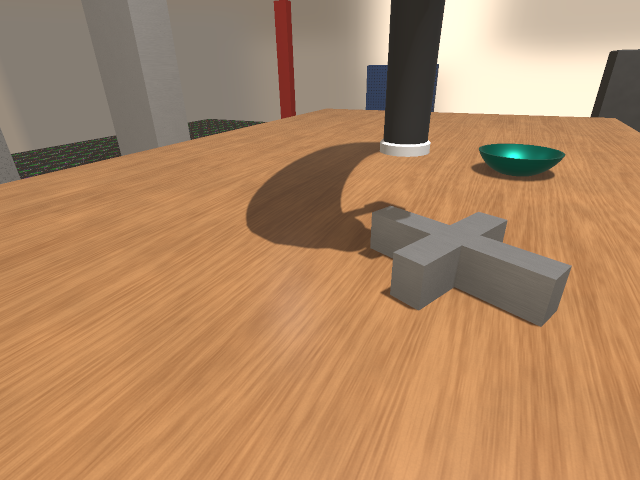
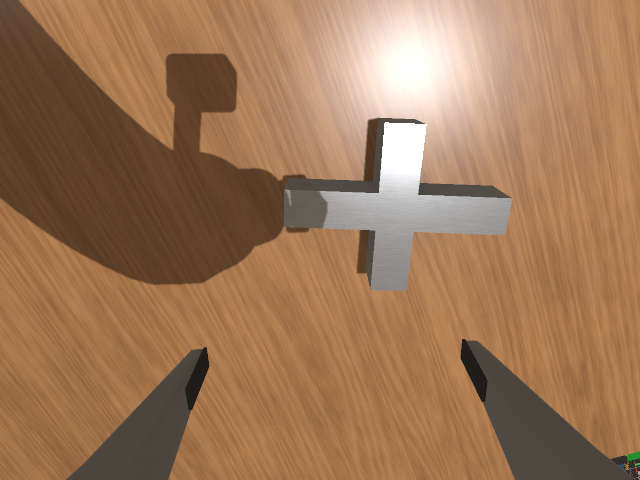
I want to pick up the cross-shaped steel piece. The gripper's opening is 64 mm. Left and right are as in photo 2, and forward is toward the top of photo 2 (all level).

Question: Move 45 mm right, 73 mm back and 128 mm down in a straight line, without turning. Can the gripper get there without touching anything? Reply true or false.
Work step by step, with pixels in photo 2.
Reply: Path of the gripper's tip: (333, 352) to (403, 329)
Height above the table: 200 mm to 71 mm
Nothing is in the way.
Answer: true
